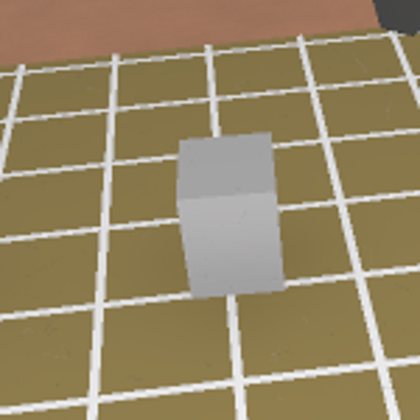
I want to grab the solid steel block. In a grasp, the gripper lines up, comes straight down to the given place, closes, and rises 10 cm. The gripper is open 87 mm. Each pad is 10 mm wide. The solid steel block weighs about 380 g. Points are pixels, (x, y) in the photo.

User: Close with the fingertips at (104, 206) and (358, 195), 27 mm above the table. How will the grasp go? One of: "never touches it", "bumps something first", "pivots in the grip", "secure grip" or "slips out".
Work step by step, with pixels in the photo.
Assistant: Way in: clear.
The fingers overlap it by 14 mm from their tips.
Width at the pads: 32 mm
Once gripped, the pads press on it head-on.
Weight: about 380 g
Center of mass: (231, 214), 1 mm horizontally from the middle of where it's gripped
The pads can hold that.
Answer: secure grip
